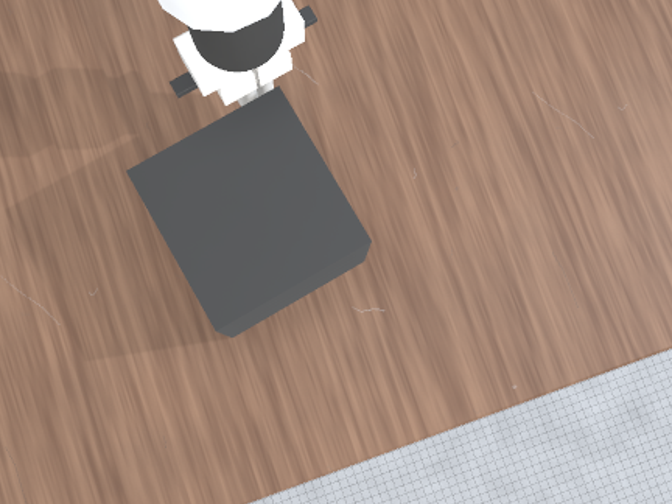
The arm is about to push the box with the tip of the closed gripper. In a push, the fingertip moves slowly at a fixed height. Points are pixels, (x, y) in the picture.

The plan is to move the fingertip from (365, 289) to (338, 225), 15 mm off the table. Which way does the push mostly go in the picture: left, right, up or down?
up

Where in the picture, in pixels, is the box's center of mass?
(254, 219)

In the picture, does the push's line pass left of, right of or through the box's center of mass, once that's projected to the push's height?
Right of it

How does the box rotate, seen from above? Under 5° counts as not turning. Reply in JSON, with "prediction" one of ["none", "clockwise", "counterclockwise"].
{"prediction": "counterclockwise"}
